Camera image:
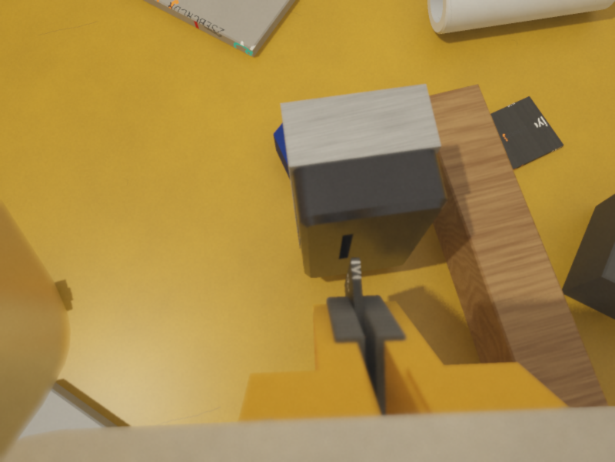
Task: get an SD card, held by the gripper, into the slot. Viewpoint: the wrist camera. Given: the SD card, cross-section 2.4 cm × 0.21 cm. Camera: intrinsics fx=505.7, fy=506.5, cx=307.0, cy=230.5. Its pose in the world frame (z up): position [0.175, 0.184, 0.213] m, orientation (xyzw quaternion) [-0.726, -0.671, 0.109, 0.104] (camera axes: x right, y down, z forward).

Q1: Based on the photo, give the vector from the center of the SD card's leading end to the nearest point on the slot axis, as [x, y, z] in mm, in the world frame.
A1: [0.0, 0.1, -5.6]
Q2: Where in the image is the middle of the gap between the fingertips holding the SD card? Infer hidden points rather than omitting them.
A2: [354, 332]
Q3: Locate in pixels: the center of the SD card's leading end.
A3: [351, 271]
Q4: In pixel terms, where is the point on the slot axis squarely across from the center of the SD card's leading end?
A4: [350, 276]
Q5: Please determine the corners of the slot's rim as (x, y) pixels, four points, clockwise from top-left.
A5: [342, 235], [353, 233], [347, 258], [338, 259]
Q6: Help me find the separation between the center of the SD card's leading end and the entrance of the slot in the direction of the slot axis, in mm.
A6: 8
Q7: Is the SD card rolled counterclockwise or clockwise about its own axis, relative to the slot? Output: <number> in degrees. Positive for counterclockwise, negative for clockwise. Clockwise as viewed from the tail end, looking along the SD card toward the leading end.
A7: -1
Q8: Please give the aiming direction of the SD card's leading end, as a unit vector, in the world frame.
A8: [-1.00, 0.03, -0.06]
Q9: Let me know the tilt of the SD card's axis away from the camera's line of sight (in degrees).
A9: 74
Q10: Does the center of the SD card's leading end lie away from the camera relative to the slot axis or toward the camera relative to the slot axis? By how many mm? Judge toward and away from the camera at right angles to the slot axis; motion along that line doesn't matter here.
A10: 6 mm toward
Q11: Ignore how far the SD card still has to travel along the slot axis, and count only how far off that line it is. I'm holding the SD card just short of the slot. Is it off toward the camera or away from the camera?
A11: It's off toward the camera.
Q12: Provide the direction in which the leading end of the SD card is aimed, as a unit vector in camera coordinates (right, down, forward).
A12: [-0.04, -0.93, 0.35]
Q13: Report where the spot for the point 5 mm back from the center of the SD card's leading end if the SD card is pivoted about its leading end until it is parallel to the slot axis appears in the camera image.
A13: [354, 290]
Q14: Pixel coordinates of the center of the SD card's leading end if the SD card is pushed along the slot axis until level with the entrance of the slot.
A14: [346, 241]
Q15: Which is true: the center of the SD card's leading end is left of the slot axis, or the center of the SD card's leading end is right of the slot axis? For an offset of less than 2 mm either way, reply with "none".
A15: none
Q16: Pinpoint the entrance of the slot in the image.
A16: [345, 247]
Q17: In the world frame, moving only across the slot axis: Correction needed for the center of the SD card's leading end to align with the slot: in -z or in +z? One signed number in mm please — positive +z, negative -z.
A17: -6
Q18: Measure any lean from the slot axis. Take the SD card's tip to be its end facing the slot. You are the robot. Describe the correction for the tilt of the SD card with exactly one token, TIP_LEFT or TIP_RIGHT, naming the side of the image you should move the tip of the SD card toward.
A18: TIP_LEFT
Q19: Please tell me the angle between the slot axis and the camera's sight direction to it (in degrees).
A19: 75
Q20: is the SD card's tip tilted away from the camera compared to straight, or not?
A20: yes
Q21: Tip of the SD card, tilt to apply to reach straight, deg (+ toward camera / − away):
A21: 4°
